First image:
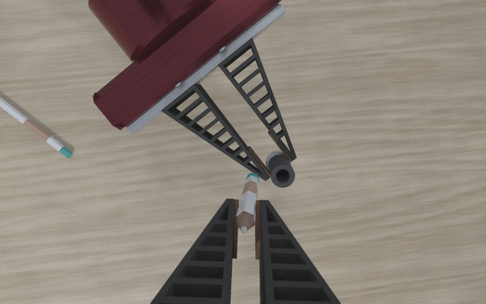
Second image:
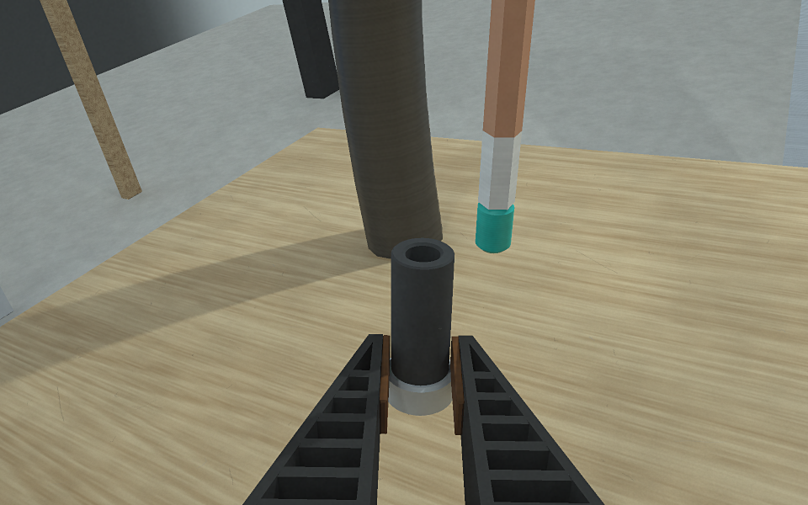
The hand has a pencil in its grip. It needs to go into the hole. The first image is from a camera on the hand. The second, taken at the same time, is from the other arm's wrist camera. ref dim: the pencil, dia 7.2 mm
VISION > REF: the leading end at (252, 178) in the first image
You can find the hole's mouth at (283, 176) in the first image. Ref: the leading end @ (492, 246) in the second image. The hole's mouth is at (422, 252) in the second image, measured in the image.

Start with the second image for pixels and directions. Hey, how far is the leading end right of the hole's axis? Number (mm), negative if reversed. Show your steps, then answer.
Leading end at (492, 246), hole at (422, 252)
Gap along the axis ≈ 7.6 mm
Pushed straight in, it lands at (490, 278)
Its miss has a component of 68.3 px right
Scale that way ≈ 4.65 px/mm
Offset = 68.3 / 4.65 = 14.7 mm
Answer: 14.7
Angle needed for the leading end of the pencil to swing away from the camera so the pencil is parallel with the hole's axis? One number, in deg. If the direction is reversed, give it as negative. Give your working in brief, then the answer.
If it were straight, the pencil would be seen about 62° from end-on
It's seen about 57° from end-on
Its back end leans 62 - 57 = 5° closer to the camera, so its leading end points farther from the camera
Answer: -5
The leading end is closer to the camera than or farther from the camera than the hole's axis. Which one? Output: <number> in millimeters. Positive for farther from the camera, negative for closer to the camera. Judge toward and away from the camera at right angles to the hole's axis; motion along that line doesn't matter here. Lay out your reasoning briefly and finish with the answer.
The second image: leading end at (492, 246), hole at (422, 252)
The first image: leading end at (252, 178), hole at (283, 176)
Let g be the gap along the axis, d the offset away from the second image's camera, and s the offset to the right in the second image
s ≈ 14.7 mm
In the second image it looks 1.5 mm out along the axis: 0.87 g + 0.48 d - 0.03 s = 1.5
In the first image it looks -4.4 mm out along the axis: 0.24 g + 0.95 d + 0.22 s = -4.4
Solving: g = 7.7 mm, d = -10.0 mm
Answer: -10.0
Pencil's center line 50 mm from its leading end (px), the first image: (249, 197)
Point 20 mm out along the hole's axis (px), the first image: (286, 184)
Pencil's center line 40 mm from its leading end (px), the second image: (509, 51)
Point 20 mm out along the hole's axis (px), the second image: (425, 168)
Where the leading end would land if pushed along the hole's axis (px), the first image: (252, 175)
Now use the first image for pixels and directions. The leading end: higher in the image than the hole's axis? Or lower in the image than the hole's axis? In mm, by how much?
Higher, 0.2 mm
